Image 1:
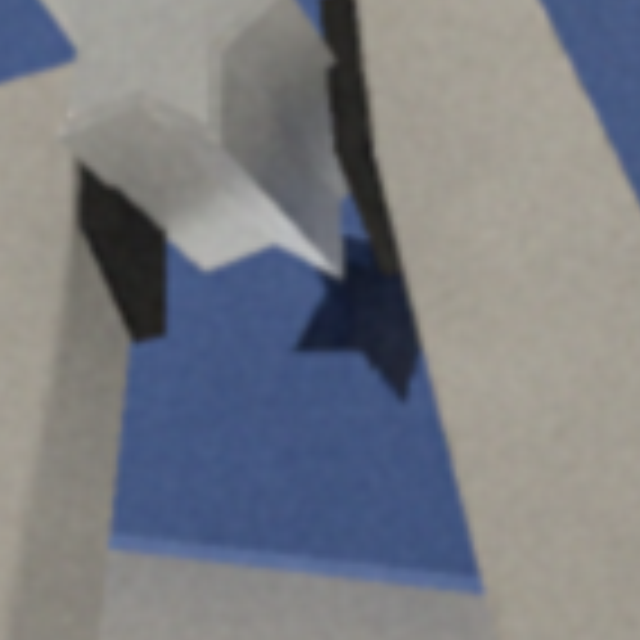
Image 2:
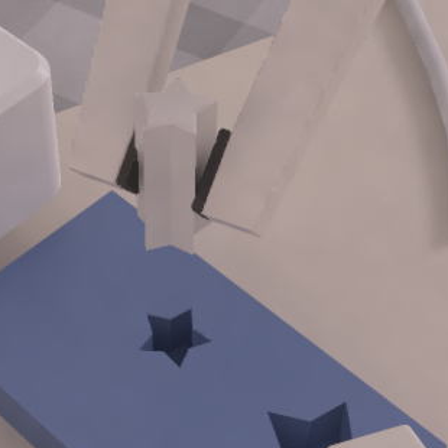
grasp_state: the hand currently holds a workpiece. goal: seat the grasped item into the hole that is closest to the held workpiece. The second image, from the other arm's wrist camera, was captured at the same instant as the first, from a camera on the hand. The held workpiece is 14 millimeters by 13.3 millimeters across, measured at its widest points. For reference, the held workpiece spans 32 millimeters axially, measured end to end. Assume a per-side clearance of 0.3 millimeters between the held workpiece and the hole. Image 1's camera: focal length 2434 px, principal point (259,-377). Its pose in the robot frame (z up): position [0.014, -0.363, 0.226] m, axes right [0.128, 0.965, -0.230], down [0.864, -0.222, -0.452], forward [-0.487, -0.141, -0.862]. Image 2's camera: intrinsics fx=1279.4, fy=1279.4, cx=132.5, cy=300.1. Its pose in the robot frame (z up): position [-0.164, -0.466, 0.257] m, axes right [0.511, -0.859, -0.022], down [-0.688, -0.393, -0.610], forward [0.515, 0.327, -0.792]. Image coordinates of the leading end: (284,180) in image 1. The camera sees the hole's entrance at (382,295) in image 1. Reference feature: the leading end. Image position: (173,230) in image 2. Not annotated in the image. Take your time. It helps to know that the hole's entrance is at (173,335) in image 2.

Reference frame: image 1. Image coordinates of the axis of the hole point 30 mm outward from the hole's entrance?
(294,194)

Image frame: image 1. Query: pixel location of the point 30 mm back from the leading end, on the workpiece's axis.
(156,33)

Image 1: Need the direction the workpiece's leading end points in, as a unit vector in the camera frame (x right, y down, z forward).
[0.23, 0.45, 0.86]

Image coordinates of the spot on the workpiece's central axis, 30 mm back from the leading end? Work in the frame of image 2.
(173,110)

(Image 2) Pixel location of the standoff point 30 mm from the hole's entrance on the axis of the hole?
(173,240)

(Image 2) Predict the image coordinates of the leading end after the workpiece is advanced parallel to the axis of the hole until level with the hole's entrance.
(173,335)

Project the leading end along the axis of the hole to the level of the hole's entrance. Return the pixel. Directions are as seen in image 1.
(382,293)

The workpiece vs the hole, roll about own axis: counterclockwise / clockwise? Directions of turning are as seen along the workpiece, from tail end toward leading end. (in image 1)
Counterclockwise

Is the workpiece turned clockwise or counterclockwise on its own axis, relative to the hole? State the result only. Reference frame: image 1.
Counterclockwise

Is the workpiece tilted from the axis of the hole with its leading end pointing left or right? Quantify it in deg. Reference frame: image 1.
0°
